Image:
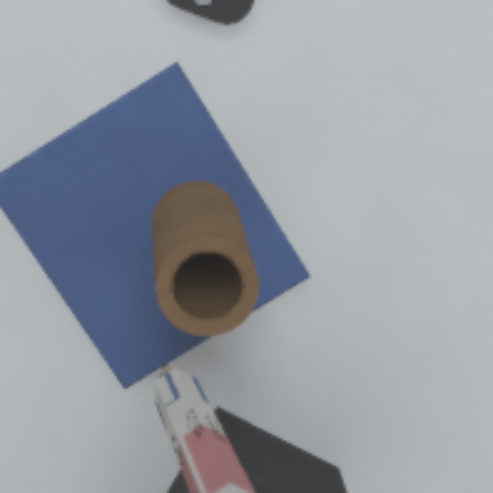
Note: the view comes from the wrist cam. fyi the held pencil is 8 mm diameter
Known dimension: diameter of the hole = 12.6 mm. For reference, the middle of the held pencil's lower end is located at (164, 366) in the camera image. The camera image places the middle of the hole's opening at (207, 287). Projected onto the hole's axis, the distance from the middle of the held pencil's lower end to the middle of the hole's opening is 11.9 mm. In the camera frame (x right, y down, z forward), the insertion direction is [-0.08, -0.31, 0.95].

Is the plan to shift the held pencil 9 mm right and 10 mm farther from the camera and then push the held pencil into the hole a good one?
Not yet. That move goes the wrong way. Tilt the held pencil's back end 5.4 degrees left and 3.3 degrees farther from the camera, pivoting on its leading end. Shift the held pencil 9 mm right and 10 mm closer to the camera. Then guide it straight in.

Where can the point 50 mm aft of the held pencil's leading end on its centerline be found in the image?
(202, 449)

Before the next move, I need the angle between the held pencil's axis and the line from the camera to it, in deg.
15.4 degrees

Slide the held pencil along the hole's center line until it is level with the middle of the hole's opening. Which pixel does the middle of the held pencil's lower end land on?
(163, 346)

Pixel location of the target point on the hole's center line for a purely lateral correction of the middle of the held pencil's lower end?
(211, 305)
